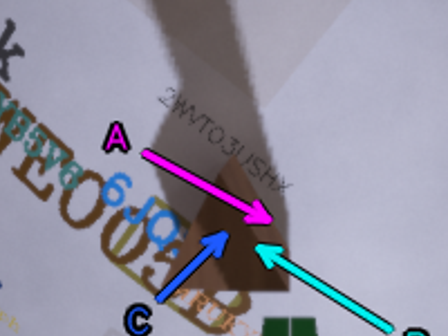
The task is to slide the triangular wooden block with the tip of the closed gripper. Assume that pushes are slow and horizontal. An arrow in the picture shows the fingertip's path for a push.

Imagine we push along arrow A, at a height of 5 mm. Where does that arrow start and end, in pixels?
From (145, 153) to (267, 220)

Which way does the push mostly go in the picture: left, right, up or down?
right

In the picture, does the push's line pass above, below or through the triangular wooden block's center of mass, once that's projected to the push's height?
Above it

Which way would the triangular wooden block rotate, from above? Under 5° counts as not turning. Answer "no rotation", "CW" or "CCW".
CW
